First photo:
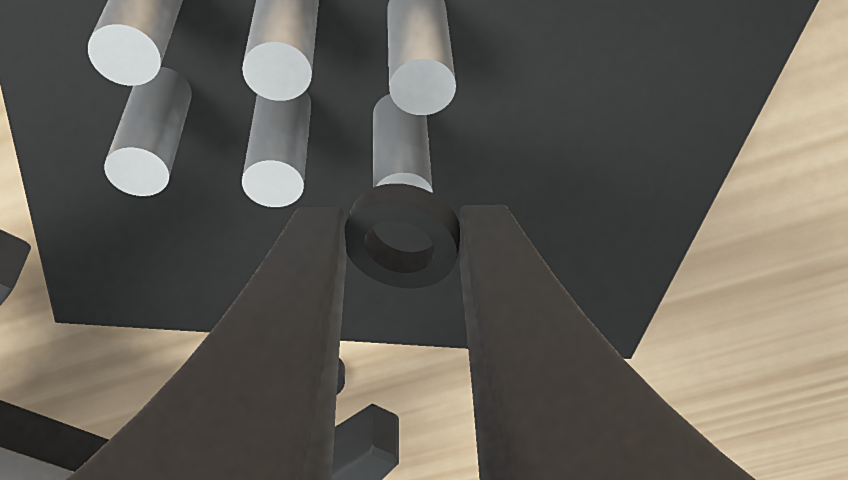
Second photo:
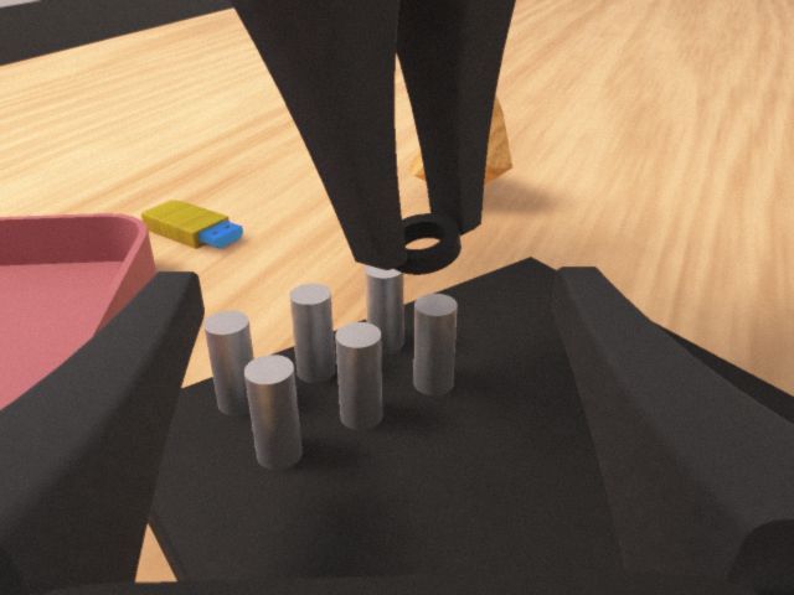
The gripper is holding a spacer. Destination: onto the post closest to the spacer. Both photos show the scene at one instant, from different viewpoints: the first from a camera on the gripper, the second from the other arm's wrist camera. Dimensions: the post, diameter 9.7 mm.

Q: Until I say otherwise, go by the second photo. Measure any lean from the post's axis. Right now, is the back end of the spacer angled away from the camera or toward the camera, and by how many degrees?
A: Toward the camera, 9 degrees
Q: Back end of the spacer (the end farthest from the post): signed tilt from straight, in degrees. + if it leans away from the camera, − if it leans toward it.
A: -9°
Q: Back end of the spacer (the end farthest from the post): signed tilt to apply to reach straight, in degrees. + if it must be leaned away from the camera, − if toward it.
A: 9°
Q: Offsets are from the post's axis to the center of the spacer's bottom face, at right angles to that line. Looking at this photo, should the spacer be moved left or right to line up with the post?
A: It should be moved right.
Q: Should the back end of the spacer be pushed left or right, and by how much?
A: Right, 9°
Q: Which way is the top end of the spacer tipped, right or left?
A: It's tipped left.
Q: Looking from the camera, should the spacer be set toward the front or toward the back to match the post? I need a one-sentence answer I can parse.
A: It should be set toward the front.
